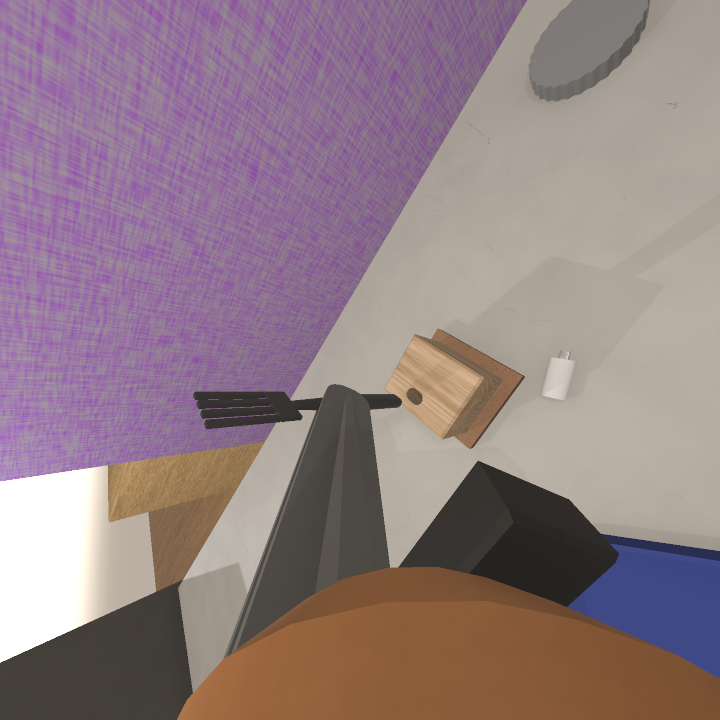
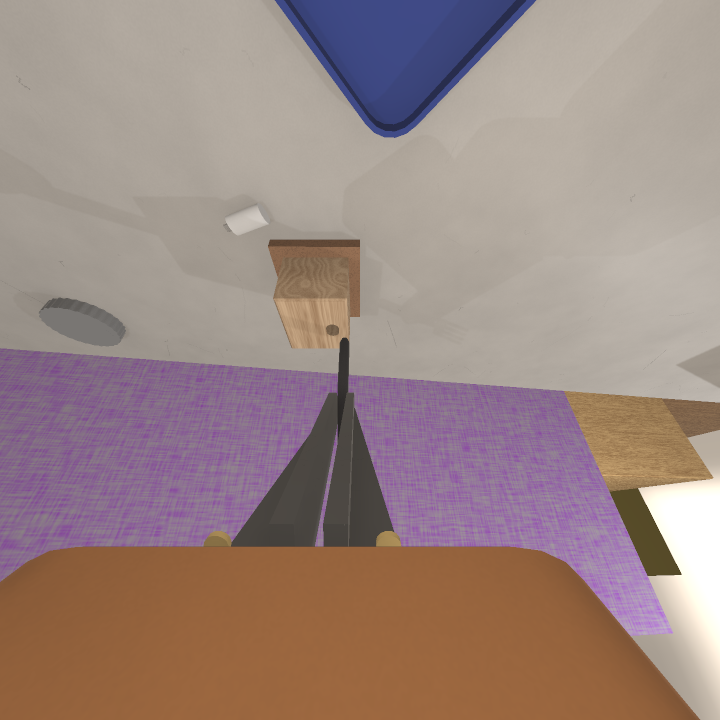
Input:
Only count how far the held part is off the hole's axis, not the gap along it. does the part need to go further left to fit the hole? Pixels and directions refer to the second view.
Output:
yes
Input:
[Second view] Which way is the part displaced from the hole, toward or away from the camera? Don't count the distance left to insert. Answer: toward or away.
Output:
away
